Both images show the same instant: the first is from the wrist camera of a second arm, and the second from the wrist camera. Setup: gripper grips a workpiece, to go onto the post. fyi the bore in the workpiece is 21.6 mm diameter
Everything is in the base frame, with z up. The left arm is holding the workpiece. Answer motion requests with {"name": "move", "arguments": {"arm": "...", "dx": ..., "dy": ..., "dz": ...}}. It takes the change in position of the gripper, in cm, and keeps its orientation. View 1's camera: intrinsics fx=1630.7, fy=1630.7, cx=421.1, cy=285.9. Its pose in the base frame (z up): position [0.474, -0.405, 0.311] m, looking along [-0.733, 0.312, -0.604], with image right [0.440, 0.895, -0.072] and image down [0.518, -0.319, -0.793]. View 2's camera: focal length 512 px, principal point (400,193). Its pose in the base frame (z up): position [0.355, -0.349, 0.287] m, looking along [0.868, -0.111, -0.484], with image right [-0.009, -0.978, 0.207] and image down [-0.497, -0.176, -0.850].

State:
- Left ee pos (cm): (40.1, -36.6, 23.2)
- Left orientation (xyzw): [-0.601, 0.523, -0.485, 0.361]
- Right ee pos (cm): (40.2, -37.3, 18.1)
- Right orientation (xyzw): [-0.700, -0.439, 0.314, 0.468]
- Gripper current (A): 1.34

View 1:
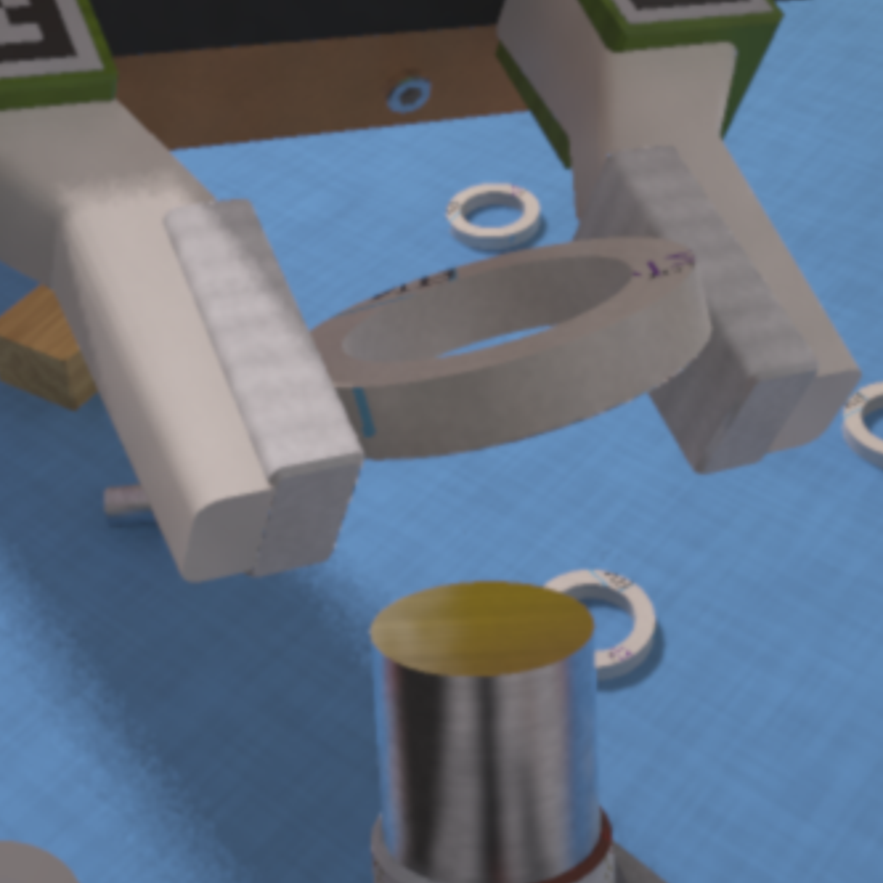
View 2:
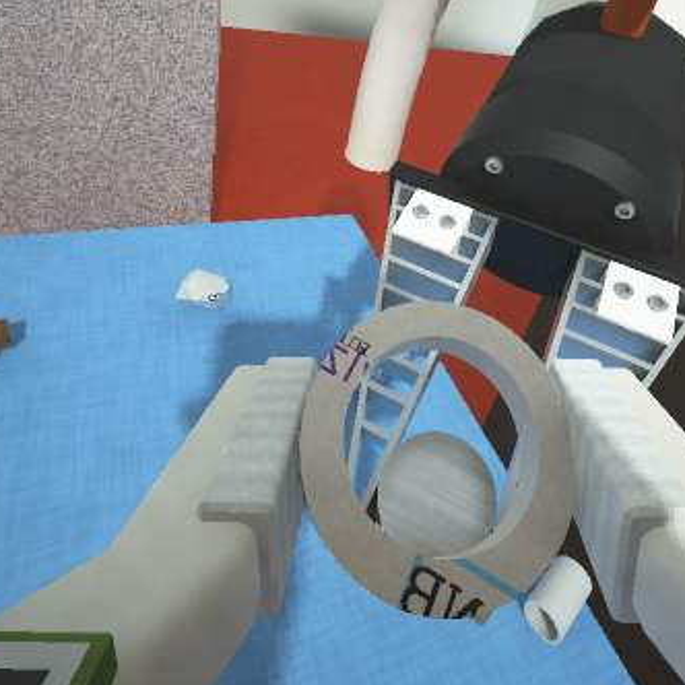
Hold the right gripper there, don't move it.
{"name": "move", "arguments": {"arm": "right", "dx": 0.0, "dy": 0.0, "dz": 0.0}}
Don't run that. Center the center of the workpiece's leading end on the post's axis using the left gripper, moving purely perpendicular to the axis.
{"name": "move", "arguments": {"arm": "left", "dx": -0.2, "dy": -0.2, "dz": 0.0}}
